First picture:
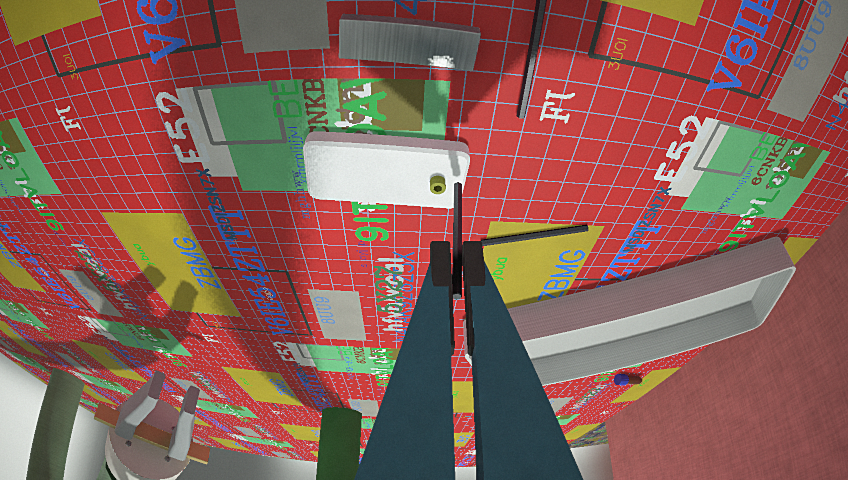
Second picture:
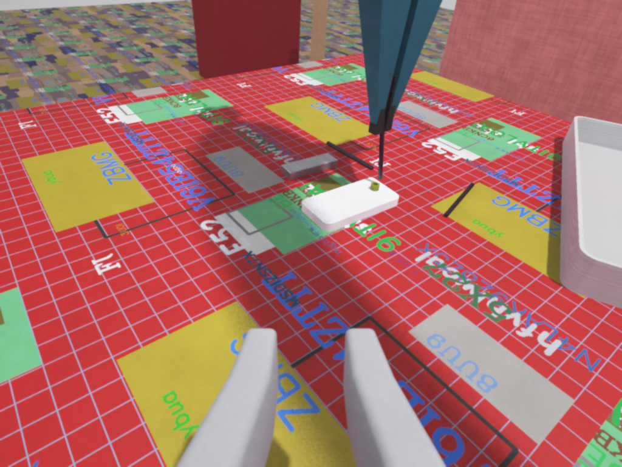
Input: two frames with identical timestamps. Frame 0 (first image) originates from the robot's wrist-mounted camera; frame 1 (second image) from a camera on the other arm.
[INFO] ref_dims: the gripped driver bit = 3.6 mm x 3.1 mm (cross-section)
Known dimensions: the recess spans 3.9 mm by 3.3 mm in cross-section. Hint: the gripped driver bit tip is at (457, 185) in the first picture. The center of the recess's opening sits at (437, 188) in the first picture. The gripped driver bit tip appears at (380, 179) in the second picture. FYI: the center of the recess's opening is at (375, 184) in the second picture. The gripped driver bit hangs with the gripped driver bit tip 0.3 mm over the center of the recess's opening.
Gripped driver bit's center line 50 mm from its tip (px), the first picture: (456, 279)
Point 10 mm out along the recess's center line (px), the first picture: (438, 206)
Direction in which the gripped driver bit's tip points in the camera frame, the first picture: [0.07, -0.70, 0.71]
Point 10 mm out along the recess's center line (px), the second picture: (377, 172)
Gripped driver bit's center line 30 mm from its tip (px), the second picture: (381, 141)
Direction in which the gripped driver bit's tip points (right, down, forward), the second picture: [0.06, 0.81, 0.59]
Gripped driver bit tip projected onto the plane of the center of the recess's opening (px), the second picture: (380, 179)
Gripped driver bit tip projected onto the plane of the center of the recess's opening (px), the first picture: (457, 184)
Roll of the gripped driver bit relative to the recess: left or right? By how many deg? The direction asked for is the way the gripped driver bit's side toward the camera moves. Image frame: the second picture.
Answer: Hard to tell from this view: somewhere between 8.0° left and 24.0° right. I'd look again from closer, or from another side.
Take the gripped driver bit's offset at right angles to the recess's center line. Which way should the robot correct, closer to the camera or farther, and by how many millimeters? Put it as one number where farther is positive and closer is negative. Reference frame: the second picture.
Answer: -7.9 mm
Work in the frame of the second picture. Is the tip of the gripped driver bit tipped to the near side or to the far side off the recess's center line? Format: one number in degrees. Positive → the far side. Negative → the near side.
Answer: -0.6
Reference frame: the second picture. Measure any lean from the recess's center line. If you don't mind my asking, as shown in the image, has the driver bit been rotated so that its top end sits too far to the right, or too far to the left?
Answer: Its top end sits 7.1° too far to the left.
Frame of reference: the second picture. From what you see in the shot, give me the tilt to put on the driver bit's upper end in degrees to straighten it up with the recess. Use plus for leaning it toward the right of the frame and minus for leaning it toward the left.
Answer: 7.1°
